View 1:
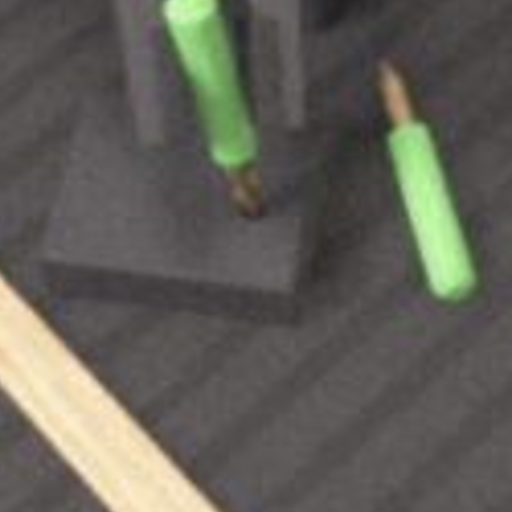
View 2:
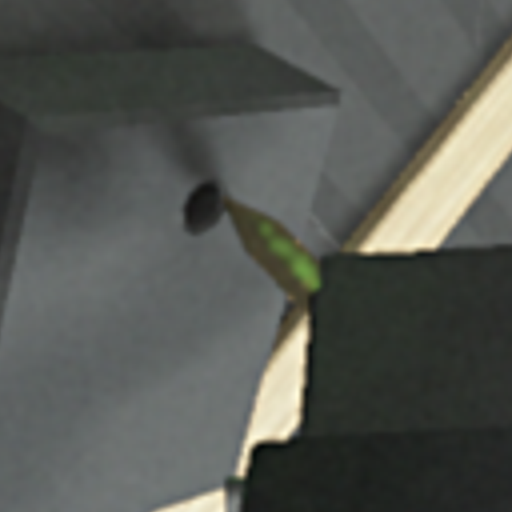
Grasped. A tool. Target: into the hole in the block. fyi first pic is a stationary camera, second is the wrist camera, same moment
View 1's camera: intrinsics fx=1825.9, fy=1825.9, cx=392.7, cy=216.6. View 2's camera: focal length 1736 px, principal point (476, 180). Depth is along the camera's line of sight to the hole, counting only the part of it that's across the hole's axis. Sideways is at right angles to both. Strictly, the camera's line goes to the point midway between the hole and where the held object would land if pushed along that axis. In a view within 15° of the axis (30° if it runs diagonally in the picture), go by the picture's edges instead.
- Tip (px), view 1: (256, 216)
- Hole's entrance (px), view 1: (254, 206)
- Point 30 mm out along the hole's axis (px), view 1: (245, 127)
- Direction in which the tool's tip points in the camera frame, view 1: [0.14, 0.63, 0.77]
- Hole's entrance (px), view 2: (205, 206)
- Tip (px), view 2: (224, 198)
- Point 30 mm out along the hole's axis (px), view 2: (391, 326)
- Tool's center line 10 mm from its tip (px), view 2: (273, 247)
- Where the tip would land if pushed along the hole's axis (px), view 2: (222, 197)
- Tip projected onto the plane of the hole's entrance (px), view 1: (256, 216)
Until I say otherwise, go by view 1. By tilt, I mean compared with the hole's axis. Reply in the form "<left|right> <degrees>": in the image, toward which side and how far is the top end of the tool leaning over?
left 7
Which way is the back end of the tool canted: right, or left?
It's canted left.
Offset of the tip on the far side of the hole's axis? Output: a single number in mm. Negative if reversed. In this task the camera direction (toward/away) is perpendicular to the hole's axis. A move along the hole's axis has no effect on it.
-2.7
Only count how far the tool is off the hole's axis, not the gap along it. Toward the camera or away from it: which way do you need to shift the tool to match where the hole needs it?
Away
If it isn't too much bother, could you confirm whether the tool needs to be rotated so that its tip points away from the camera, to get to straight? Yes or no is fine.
Yes
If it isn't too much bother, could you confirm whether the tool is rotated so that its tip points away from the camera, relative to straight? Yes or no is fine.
No
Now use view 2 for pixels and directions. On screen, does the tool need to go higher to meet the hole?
No
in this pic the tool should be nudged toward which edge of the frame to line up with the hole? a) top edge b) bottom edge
b
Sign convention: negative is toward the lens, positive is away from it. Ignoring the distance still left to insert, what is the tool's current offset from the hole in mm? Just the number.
1.8
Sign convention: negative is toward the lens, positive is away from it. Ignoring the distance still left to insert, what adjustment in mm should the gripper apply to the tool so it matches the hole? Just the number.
-1.8
